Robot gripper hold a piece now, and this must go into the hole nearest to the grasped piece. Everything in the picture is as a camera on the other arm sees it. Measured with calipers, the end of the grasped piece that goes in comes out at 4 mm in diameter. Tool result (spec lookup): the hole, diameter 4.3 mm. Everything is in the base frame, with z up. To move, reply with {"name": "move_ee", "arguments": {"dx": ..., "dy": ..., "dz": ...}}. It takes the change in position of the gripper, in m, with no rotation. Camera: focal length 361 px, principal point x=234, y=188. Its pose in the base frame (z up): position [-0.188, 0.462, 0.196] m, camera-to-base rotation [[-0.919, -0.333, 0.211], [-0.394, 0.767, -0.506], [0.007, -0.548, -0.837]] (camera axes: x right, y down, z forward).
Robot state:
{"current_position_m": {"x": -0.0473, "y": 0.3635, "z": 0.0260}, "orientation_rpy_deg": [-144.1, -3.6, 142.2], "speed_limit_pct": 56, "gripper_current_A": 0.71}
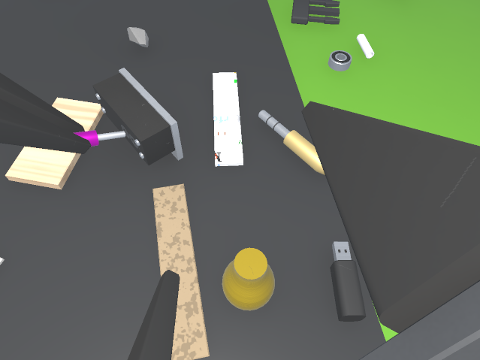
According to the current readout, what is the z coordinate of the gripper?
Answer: 0.0260 m
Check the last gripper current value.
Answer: 0.71 A
